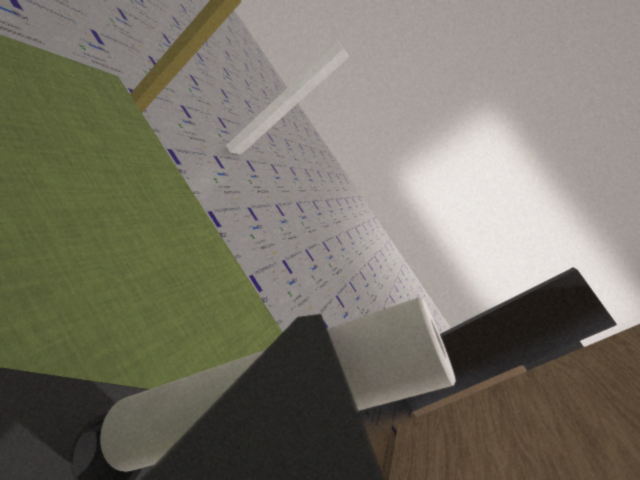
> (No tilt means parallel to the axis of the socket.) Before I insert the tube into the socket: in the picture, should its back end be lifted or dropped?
Lifted
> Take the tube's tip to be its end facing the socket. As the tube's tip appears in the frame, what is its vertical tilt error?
Tip tilted up
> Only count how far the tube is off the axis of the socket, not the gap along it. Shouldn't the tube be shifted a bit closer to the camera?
Yes
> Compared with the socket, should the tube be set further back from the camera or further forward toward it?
Further forward
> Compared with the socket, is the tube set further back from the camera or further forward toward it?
Further back
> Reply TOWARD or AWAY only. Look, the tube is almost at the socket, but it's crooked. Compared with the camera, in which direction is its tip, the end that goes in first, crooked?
TOWARD
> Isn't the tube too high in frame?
Yes
